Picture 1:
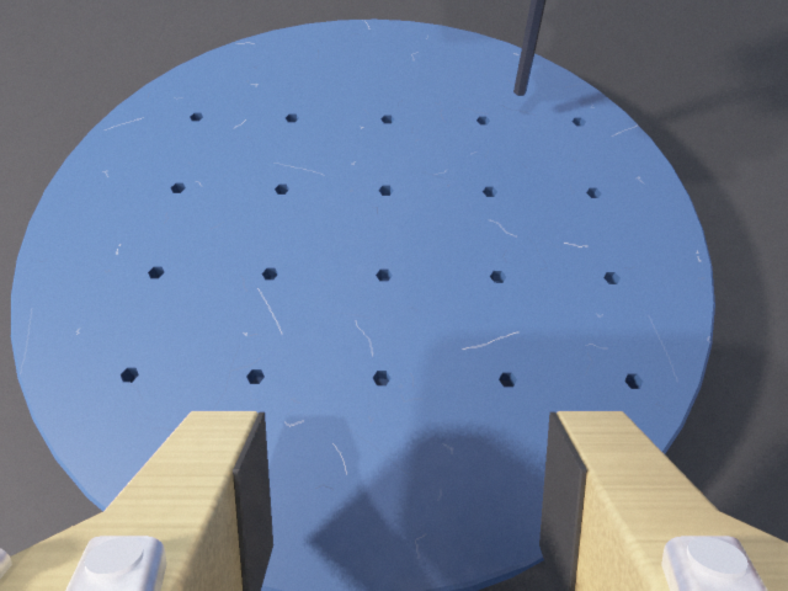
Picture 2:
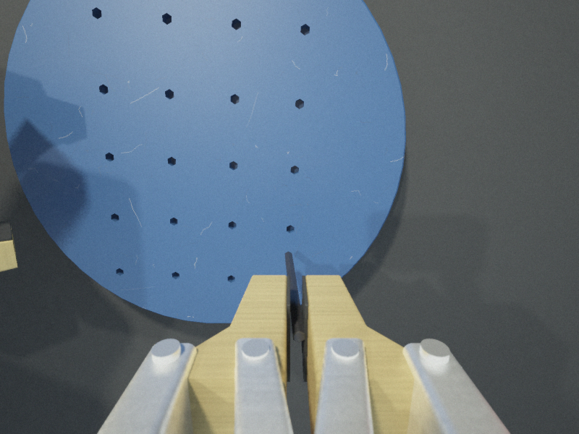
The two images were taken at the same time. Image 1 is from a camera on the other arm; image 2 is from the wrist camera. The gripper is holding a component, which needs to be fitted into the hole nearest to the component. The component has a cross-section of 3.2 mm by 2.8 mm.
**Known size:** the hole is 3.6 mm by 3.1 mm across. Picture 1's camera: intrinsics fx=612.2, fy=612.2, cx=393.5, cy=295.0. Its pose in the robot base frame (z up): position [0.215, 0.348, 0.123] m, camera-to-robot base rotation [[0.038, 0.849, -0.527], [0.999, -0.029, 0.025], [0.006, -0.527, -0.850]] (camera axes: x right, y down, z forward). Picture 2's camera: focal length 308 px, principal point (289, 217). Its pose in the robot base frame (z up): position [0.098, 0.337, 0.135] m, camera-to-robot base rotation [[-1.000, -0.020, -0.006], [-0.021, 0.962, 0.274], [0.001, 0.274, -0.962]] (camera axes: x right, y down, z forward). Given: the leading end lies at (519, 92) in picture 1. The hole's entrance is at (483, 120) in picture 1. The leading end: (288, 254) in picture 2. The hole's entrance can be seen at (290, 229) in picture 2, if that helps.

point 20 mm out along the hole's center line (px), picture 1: (494, 51)
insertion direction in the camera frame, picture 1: [-0.01, 0.53, 0.85]
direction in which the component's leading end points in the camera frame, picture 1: [0.00, 0.57, 0.82]
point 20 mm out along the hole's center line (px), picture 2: (290, 247)
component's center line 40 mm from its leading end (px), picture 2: (296, 314)
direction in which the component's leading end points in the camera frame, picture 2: [-0.05, -0.27, 0.96]
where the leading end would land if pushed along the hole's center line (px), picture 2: (288, 246)
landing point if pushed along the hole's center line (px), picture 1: (513, 121)

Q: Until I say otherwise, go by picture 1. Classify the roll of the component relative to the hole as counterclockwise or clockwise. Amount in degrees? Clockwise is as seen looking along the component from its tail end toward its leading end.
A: Can't tell exactly from this view: probably between 8 deg clockwise and 22 deg counterclockwise. I'd look again from closer, or from another side.

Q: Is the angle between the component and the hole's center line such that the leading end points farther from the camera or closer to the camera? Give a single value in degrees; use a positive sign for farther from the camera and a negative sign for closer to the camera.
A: -3

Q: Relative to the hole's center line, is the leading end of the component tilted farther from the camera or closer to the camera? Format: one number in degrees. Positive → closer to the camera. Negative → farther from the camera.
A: 3

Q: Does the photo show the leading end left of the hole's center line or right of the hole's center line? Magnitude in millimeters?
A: right, 7.4 mm

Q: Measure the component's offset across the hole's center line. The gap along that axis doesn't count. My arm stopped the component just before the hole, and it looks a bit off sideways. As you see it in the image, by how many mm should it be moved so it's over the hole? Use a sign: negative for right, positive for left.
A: +7.4 mm
